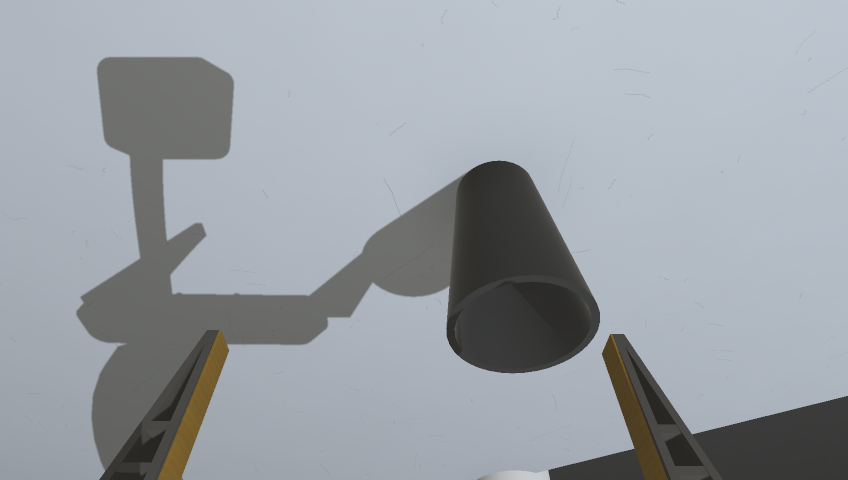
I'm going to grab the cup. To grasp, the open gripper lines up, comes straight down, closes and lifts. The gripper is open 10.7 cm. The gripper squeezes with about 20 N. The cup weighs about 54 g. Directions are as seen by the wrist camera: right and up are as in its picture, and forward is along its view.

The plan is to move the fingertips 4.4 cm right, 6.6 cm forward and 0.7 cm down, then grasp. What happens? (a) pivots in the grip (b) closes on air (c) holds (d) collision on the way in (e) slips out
c

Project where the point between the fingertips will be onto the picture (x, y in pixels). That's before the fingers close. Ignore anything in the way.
[523, 324]
